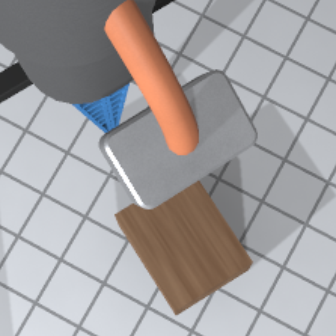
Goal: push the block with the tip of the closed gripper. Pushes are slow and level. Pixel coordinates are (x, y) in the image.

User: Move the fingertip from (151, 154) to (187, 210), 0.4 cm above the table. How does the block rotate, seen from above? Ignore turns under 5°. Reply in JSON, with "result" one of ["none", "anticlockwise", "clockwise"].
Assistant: {"result": "clockwise"}
